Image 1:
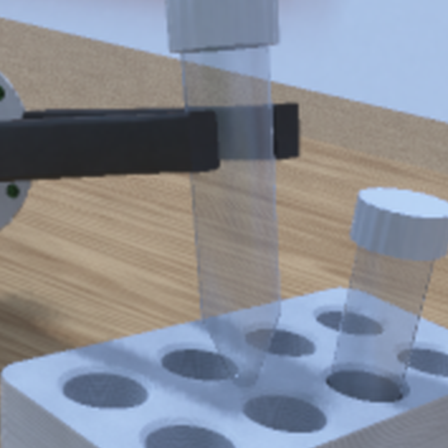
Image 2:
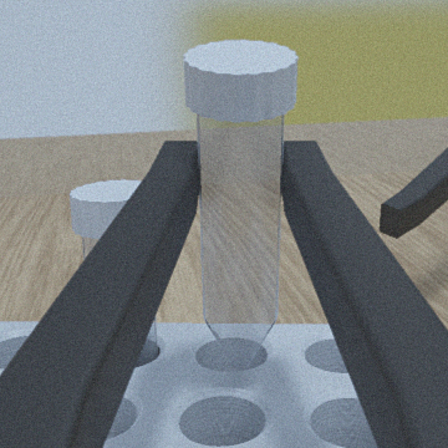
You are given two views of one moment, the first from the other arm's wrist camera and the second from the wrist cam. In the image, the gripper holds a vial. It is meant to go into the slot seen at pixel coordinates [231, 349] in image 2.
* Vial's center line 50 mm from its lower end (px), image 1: (233, 197)
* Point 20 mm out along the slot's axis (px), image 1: (298, 341)
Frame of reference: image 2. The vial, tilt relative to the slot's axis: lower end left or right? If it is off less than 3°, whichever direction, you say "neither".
neither
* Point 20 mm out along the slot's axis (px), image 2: (230, 291)
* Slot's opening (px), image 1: (286, 409)
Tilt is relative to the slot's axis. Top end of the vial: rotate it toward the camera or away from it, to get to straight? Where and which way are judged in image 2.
Away
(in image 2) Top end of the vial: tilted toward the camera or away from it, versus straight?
Toward
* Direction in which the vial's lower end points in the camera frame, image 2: [0.00, 0.90, 0.44]
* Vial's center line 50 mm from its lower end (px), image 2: (240, 221)
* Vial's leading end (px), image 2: (240, 363)
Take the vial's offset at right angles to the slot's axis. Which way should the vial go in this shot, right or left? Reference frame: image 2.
It should go left.
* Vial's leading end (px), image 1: (245, 384)
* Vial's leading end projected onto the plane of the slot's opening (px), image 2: (240, 371)
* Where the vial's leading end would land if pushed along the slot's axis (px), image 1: (244, 393)
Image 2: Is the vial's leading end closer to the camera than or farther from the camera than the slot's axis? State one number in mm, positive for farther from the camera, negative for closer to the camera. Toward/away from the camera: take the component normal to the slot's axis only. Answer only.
-13.1
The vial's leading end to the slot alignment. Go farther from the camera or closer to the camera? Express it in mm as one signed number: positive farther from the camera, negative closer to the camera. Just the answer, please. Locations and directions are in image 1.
-5.5
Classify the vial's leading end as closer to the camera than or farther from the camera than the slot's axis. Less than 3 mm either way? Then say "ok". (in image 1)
Farther
